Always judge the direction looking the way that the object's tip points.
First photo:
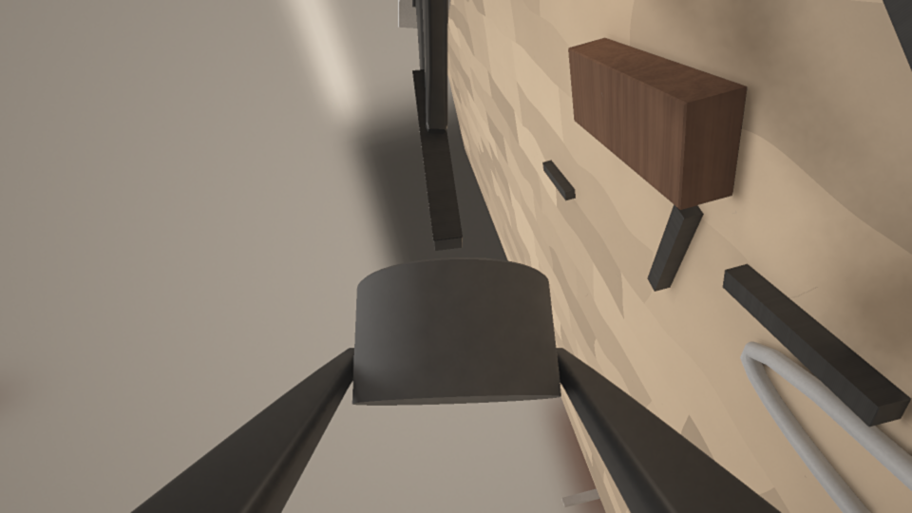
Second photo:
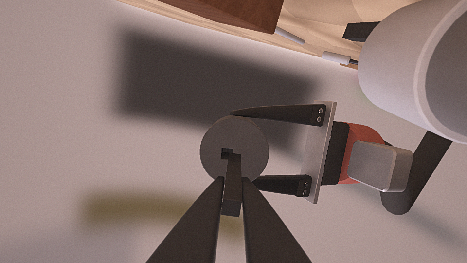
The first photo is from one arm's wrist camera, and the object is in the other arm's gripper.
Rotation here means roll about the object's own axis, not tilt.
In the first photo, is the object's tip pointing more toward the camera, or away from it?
Toward
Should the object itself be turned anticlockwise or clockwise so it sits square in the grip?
Anticlockwise
